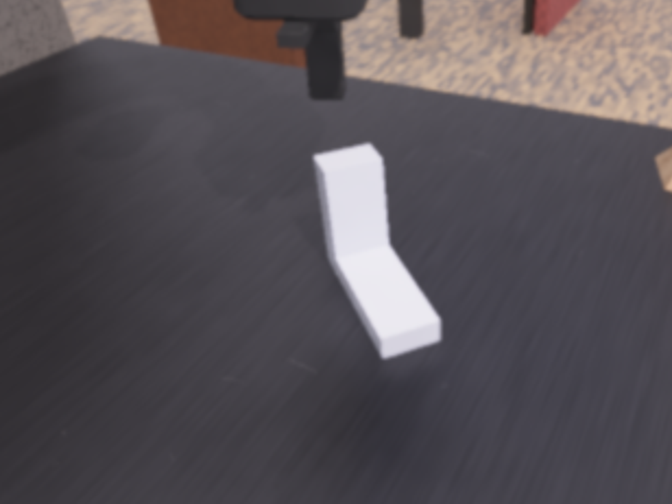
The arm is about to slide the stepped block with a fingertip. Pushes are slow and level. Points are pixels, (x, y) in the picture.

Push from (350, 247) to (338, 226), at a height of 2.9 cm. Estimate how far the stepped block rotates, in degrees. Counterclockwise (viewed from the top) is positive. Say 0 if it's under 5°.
-19
